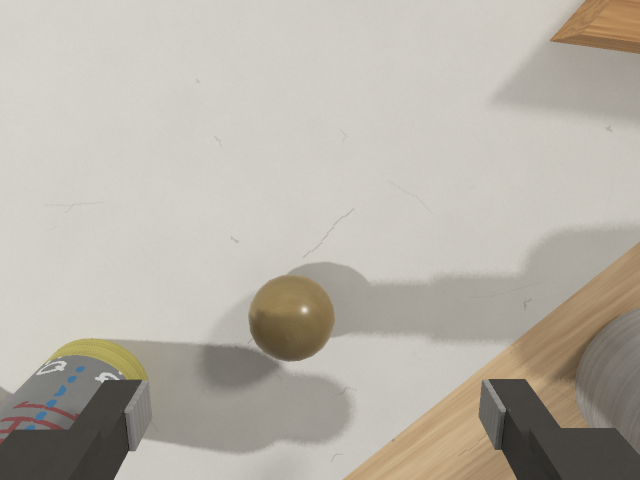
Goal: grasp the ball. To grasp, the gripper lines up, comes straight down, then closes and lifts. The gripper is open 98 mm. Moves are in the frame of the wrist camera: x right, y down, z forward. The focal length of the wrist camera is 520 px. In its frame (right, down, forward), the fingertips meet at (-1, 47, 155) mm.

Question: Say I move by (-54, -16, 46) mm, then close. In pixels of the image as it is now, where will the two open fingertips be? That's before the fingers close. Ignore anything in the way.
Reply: (50, 320) and (304, 320)

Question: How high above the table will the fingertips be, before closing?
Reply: 19 mm

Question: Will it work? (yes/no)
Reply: no
